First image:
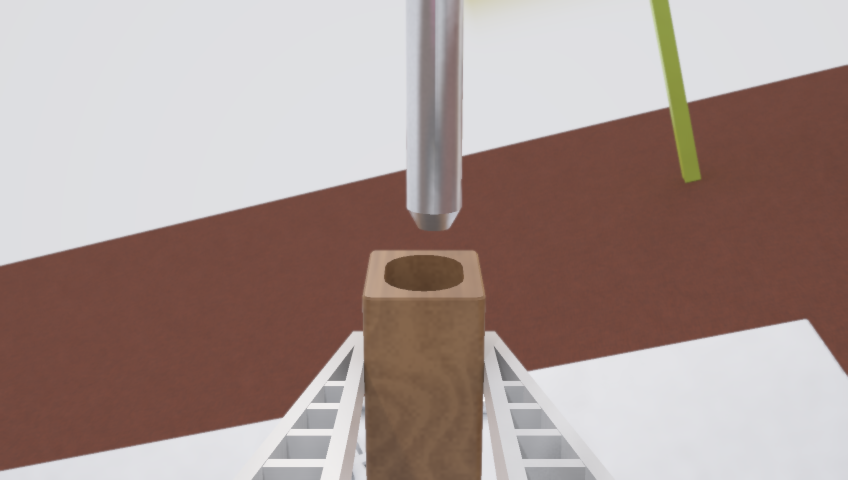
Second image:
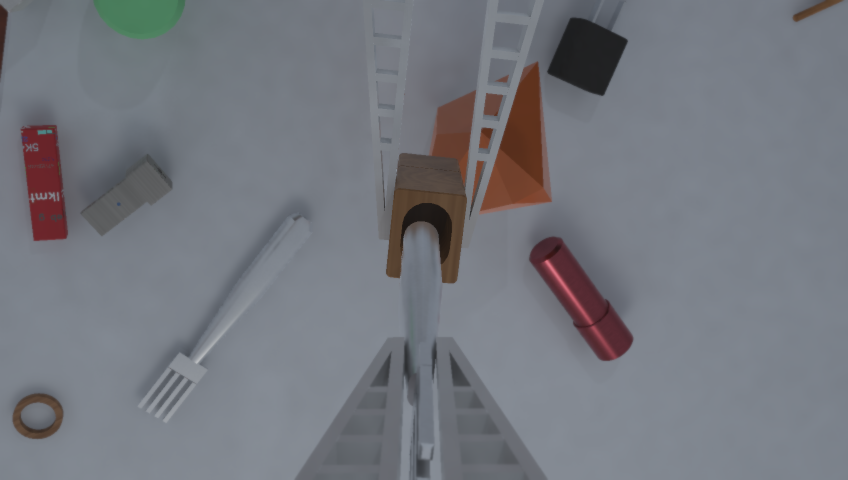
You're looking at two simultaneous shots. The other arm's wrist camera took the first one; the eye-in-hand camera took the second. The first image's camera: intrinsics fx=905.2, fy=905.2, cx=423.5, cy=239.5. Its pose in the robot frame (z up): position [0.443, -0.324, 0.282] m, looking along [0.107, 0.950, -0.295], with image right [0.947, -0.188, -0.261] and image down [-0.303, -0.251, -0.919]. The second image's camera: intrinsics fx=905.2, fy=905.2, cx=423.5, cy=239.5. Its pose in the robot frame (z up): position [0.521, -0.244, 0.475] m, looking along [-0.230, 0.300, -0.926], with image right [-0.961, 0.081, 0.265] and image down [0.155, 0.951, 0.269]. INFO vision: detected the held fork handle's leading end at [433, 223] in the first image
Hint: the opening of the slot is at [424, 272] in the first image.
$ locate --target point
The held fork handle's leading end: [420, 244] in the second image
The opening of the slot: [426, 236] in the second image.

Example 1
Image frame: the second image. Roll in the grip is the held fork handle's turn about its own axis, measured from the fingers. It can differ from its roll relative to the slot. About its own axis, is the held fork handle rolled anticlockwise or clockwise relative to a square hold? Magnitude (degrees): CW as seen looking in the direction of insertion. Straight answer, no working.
clockwise, 6 deg

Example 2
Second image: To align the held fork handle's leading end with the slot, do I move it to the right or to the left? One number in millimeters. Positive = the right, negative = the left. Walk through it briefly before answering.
Leading end at [420, 244], slot at [426, 236]
Gap along the axis ≈ 9.4 mm
Pushed straight in, it lands at [420, 236]
Its miss has a component of 6.0 px to the left
Scale that way ≈ 3.38 px/mm
Offset = 6.0 / 3.38 = 1.8 mm
=> 1.8

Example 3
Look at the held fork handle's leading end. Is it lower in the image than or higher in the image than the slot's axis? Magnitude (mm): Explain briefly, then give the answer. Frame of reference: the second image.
Leading end at [420, 244], slot at [426, 236]
Gap along the axis ≈ 9.4 mm
Pushed straight in, it lands at [420, 236]
Its miss has a component of 0.8 px toward the top of the picture
Scale that way ≈ 3.27 px/mm
Offset = 0.8 / 3.27 = 0.2 mm
=> higher, 0.2 mm

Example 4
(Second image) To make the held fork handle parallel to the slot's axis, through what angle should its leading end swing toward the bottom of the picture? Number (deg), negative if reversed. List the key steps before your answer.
Leading end at [420, 244]
50 mm back along its center line: [420, 302]
If it were straight, that would be at [420, 302]
The difference has a component of 0.0 px toward the bottom of the picture
At about 4.08 px/mm, that's 0.0 / 4.08 = 0.0 mm
Its tail end leans asin(0.0 / 50) = 0° that way
=> 0
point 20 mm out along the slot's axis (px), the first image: [424, 167]
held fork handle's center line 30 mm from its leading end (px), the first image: [434, 58]
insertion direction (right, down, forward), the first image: [0.00, 0.96, 0.29]
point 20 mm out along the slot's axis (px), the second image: [426, 255]
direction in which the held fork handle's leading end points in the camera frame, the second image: [0.00, -0.26, 0.97]
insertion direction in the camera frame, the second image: [0.00, -0.26, 0.97]
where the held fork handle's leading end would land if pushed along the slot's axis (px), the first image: [433, 272]
